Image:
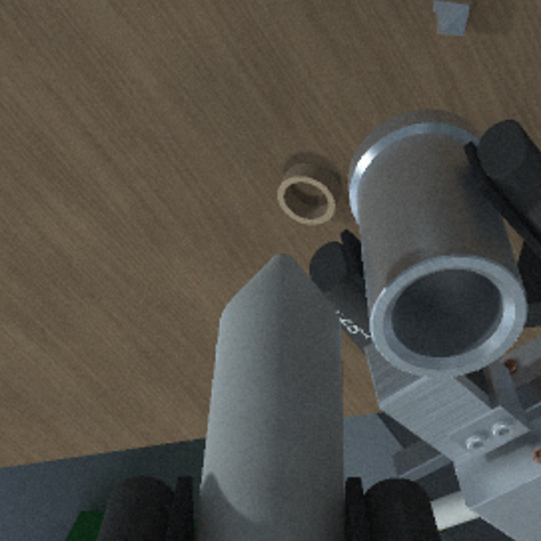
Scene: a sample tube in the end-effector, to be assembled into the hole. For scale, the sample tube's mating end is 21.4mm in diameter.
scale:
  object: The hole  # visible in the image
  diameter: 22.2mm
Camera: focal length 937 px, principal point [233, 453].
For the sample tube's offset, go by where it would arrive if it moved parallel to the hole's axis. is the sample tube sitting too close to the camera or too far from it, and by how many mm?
too close to the camera, 18.8 mm

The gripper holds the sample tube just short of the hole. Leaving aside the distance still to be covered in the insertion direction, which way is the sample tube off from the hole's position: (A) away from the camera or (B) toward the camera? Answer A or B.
B

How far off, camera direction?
18.8 mm too close to the camera.

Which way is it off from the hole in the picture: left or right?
Left

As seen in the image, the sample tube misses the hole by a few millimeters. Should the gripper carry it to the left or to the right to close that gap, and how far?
To the right, 30.4 mm

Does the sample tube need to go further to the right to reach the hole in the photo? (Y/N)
Y

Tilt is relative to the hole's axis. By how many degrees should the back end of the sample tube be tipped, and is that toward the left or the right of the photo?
2°, toward the right.
